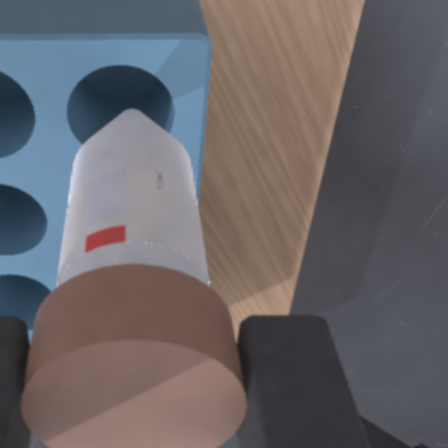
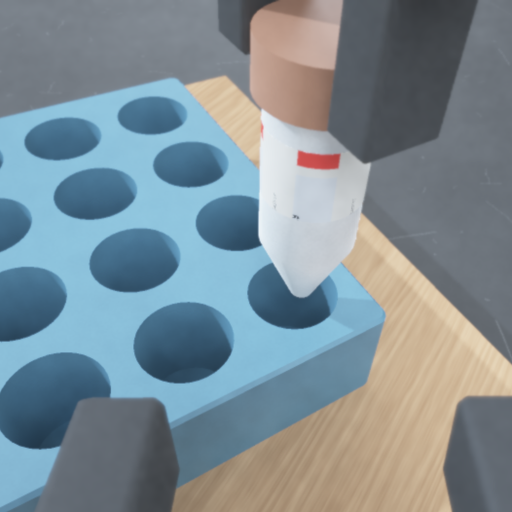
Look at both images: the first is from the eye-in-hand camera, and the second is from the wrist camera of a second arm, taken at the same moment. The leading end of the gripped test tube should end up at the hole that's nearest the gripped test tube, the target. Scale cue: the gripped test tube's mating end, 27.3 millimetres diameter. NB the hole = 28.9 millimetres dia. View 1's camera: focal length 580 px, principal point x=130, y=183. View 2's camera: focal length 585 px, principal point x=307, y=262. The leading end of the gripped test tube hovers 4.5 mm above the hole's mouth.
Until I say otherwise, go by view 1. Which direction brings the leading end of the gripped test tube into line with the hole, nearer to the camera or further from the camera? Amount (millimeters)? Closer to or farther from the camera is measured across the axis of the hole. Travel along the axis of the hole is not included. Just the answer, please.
0.9 mm further

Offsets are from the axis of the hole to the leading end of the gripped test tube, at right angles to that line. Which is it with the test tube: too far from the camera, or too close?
Too close to the camera, 0.9 mm.

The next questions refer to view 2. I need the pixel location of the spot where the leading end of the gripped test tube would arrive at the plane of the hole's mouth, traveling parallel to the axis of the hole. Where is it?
x=300, y=298

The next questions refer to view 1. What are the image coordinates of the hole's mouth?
x=120, y=114

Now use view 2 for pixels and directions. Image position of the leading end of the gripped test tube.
x=301, y=288

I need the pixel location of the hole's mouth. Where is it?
x=292, y=292

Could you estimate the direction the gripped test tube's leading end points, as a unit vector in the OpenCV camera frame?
[-0.08, 0.68, 0.73]

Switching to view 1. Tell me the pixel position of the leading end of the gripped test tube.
x=132, y=120

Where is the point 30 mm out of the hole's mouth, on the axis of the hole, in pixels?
x=119, y=181

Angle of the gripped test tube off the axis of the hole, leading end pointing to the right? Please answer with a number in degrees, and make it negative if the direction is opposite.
0

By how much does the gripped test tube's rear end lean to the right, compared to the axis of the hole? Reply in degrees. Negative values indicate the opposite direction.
0

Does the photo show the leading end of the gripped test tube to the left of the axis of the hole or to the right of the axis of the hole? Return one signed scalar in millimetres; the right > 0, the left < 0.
3.0

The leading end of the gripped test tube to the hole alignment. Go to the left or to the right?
left

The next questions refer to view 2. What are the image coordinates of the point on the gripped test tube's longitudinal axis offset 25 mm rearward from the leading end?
x=307, y=231

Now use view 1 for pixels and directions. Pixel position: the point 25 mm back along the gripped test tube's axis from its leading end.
x=132, y=176

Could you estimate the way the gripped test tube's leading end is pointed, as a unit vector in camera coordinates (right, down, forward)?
[0.00, -0.60, 0.80]

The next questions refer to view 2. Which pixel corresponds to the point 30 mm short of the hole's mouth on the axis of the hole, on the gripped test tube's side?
x=299, y=224

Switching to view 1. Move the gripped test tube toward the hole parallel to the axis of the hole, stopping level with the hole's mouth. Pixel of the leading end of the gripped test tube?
x=131, y=111
